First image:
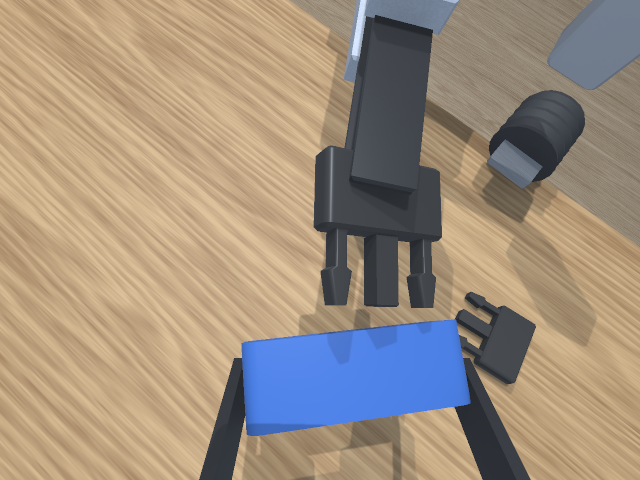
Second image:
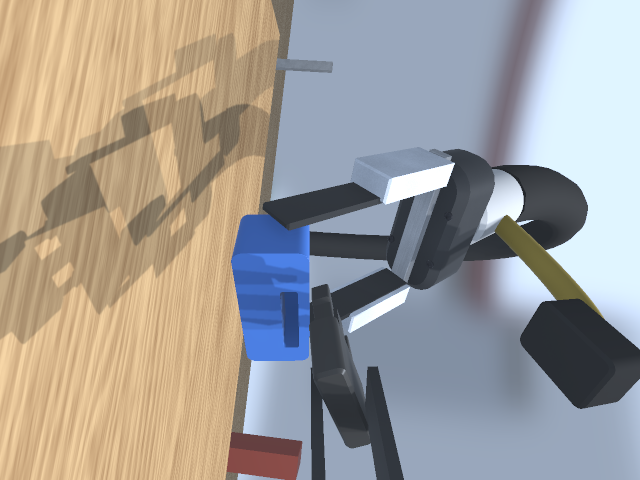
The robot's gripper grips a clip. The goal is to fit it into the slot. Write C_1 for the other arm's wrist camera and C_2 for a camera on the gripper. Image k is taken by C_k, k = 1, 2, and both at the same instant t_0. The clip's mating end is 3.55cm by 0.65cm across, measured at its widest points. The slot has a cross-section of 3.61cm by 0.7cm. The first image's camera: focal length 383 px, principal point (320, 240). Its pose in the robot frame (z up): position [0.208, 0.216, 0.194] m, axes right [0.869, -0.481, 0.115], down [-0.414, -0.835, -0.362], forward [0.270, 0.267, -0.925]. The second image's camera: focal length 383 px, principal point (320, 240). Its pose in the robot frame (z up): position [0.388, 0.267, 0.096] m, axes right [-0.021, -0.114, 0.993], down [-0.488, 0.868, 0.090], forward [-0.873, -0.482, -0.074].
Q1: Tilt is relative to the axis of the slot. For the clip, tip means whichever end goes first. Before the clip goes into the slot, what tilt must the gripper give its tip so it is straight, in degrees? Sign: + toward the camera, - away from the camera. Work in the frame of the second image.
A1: +7°
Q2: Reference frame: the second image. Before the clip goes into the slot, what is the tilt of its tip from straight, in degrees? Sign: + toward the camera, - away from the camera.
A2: -7°
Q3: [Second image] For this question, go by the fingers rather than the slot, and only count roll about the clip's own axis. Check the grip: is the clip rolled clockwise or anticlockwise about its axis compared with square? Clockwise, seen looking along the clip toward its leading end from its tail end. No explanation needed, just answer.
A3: Anticlockwise
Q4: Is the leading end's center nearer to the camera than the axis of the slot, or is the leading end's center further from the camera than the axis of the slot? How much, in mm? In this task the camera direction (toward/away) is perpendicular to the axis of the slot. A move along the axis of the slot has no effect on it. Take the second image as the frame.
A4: Nearer, 10.6 mm
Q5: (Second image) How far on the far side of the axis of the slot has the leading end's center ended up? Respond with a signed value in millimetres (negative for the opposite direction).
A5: -10.6
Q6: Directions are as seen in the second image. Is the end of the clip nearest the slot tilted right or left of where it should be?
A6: left
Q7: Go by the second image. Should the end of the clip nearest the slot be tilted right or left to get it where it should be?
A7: right
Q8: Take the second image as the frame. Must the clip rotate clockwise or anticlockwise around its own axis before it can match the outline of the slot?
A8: Clockwise
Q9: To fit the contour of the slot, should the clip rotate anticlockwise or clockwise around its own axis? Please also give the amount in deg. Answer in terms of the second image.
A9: Clockwise, 18°
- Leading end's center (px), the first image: (381, 306)
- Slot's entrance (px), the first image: (335, 332)
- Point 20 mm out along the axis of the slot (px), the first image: (328, 268)
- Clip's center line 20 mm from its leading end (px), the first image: (380, 235)
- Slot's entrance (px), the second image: (290, 321)
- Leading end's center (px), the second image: (330, 315)
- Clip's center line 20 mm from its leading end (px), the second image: (337, 356)
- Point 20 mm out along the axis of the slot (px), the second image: (288, 363)
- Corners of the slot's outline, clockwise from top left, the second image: (279, 291), (297, 291), (299, 347), (283, 347)
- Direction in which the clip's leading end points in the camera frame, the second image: [-0.08, -0.53, 0.84]
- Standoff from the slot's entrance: 5.8 mm
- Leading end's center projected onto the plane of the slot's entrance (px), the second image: (330, 304)
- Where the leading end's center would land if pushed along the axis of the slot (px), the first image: (384, 328)
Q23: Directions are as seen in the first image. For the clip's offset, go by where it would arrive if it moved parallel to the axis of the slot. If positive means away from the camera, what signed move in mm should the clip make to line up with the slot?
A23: +13.5 mm
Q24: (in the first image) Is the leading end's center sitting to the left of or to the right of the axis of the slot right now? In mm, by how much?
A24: Right, 14.1 mm
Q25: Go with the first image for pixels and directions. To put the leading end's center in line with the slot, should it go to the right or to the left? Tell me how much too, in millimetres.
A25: Left, 14.1 mm
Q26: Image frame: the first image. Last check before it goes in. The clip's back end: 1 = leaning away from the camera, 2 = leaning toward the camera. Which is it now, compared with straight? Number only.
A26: 2
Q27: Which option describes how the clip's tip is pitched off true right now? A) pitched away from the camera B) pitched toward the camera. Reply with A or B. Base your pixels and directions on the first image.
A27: A
